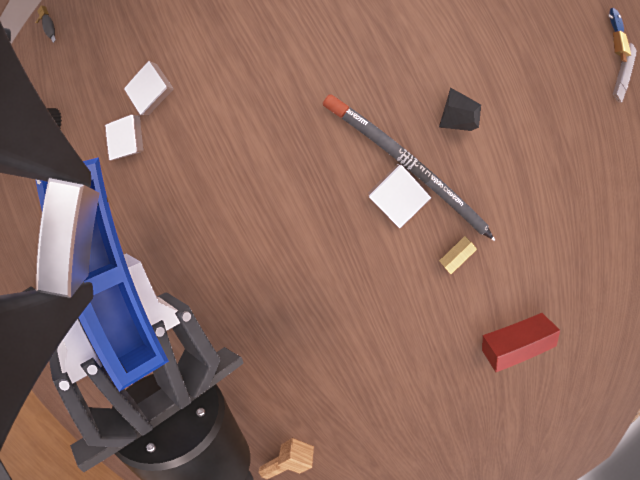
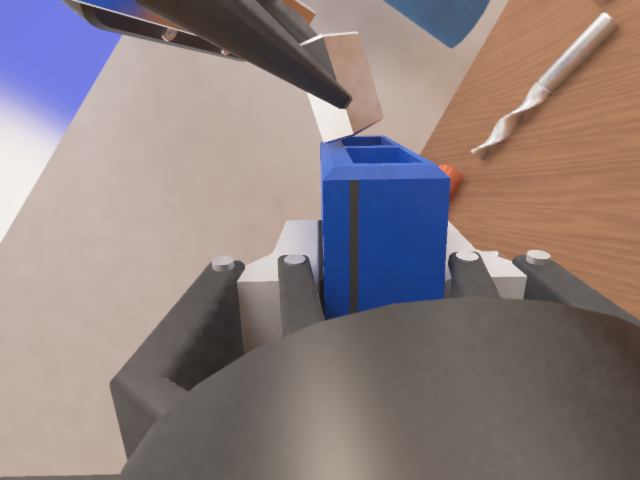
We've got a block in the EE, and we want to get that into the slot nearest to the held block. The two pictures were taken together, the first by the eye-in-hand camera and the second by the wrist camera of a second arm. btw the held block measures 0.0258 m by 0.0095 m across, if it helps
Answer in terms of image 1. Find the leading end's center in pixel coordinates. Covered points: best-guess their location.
[79, 231]
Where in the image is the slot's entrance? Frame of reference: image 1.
[85, 229]
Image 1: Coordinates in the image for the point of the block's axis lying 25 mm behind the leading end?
[58, 238]
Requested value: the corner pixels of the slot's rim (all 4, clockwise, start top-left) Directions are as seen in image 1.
[55, 190], [93, 179], [117, 266], [82, 282]
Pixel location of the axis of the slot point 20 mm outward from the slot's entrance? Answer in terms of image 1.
[91, 227]
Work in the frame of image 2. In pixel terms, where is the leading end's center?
[356, 131]
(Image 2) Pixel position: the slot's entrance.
[364, 140]
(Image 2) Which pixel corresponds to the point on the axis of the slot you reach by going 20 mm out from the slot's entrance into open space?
[364, 70]
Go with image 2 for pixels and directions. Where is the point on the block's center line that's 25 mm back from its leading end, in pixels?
[329, 46]
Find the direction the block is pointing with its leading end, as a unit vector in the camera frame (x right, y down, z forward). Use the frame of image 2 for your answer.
[0.32, 0.91, 0.26]
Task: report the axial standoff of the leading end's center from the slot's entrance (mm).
2.9 mm
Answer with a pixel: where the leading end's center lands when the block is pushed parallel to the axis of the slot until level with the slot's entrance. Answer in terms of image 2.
[356, 141]
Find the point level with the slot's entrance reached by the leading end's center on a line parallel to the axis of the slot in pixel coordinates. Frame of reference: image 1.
[79, 232]
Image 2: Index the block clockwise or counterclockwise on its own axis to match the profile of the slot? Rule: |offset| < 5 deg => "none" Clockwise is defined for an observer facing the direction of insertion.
Counterclockwise
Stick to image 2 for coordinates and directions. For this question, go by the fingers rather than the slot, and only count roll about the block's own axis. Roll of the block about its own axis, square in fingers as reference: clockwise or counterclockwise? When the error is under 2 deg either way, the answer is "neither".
Clockwise
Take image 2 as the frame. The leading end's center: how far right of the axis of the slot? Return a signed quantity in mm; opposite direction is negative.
-2.4
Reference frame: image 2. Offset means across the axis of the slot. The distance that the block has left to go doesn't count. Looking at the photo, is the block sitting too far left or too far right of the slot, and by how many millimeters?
Too far left, 2.4 mm
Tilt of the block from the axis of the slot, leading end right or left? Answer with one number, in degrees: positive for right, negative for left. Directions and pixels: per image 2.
18
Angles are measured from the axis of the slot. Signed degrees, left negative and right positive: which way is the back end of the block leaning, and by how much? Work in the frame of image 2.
-18°
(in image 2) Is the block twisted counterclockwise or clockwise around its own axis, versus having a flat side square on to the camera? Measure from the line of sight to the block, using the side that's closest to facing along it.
Clockwise
